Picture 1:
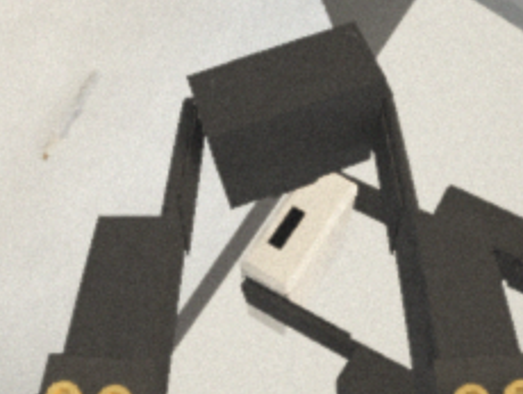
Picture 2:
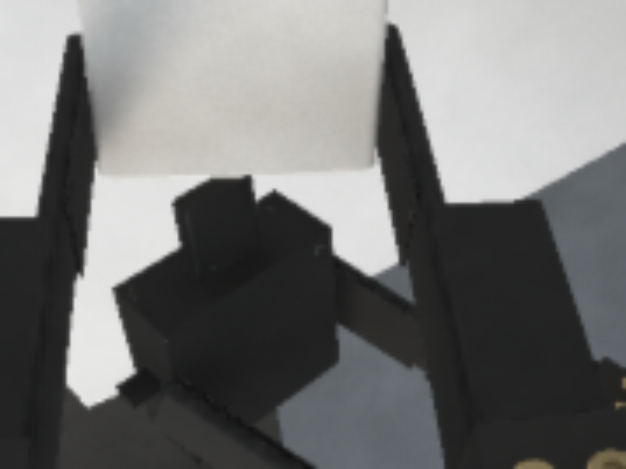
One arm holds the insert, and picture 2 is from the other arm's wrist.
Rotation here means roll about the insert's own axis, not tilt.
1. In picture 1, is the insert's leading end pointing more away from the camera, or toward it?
away

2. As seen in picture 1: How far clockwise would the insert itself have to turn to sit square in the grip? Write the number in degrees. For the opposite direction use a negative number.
20
